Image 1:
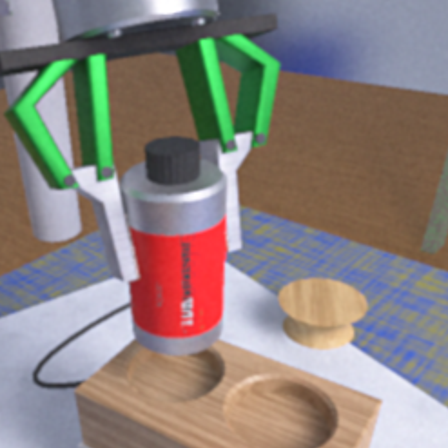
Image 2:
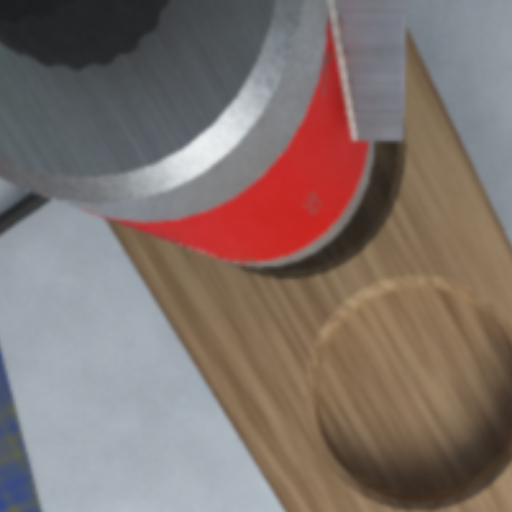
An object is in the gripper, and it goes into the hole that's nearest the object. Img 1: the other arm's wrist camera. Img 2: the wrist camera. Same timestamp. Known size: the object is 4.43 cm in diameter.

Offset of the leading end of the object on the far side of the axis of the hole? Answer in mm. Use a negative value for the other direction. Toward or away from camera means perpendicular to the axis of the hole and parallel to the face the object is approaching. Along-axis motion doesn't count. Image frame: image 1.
-4
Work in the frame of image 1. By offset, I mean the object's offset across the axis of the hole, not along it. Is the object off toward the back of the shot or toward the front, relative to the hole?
Toward the front
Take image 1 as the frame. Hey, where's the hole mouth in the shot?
(174, 366)
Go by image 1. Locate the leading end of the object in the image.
(177, 329)
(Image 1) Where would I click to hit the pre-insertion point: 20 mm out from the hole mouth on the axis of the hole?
(173, 336)
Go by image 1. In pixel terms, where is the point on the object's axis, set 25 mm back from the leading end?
(176, 286)
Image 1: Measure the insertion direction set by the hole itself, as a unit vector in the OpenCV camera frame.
[0.05, 0.79, 0.61]
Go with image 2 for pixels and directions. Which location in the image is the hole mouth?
(281, 144)
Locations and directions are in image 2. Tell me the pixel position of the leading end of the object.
(255, 137)
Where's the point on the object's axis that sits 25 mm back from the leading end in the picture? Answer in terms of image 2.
(218, 98)
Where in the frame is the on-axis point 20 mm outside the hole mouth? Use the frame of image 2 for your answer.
(261, 119)
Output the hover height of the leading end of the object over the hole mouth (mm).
28 mm
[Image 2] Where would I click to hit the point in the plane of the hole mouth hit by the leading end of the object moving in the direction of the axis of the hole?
(282, 168)
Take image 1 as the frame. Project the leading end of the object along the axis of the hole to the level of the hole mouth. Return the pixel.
(178, 371)
